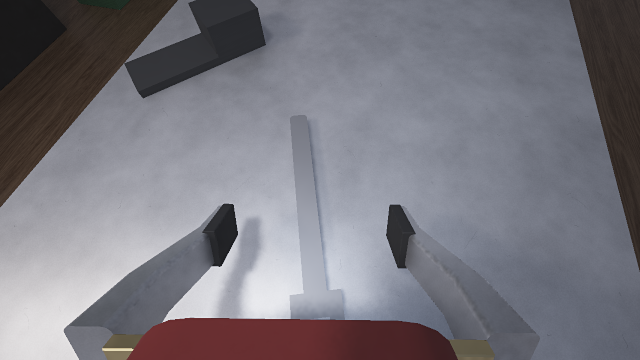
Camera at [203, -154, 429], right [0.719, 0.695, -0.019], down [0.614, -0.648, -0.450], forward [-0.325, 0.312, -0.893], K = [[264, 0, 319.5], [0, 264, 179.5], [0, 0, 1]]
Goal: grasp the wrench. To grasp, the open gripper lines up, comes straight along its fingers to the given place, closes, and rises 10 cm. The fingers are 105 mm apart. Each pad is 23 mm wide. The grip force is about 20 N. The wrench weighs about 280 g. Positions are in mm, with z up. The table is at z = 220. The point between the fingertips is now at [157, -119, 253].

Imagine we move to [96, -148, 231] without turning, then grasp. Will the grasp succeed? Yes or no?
No
